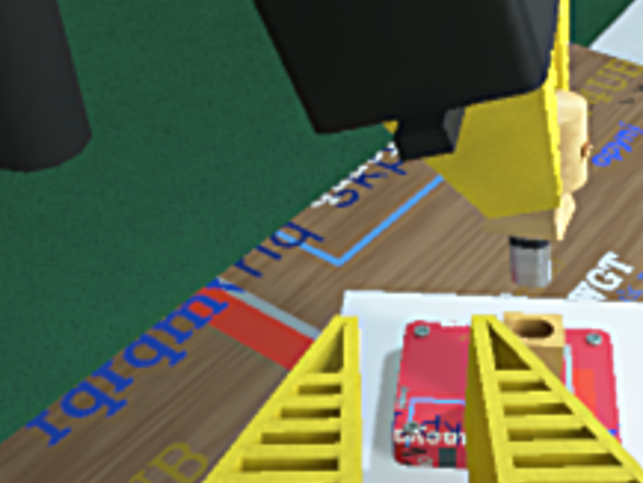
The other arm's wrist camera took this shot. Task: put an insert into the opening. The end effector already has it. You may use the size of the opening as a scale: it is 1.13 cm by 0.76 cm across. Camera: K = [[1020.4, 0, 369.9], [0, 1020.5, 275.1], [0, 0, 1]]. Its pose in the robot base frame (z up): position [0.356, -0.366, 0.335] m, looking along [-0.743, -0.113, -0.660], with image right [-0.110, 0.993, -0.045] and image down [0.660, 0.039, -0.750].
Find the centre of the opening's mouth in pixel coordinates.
[532, 328]
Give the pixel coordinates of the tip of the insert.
[530, 279]
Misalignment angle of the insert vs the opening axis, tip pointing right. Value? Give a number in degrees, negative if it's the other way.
5.4
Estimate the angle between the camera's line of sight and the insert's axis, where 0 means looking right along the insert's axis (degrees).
51.3°
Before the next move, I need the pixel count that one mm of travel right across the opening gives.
3.8
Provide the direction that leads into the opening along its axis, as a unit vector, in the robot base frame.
[0.00, 0.00, -1.00]
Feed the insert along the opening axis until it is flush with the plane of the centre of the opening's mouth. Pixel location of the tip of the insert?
[528, 309]
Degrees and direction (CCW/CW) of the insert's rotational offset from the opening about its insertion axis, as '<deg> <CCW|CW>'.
15.9 CW
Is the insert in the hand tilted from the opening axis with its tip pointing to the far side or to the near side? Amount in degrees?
Near side, 2.5°
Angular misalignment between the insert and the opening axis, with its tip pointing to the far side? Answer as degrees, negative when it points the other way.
-2.5
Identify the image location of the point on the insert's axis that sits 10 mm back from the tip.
[529, 248]
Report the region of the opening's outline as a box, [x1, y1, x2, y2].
[511, 318, 554, 339]
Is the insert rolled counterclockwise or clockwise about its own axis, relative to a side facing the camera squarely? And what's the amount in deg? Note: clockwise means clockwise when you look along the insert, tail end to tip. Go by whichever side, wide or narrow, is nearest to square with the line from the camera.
Clockwise, 17.1°
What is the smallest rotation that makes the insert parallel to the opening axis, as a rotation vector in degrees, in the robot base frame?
[-5, 3, 0]
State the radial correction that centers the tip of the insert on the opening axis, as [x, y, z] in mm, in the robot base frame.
[7.2, 1.1, 0.0]
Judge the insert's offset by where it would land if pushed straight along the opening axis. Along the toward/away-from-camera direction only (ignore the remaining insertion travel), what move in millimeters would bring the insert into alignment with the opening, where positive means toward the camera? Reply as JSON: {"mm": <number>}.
{"mm": 7.1}
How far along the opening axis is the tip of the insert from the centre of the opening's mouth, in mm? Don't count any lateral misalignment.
11.1 mm
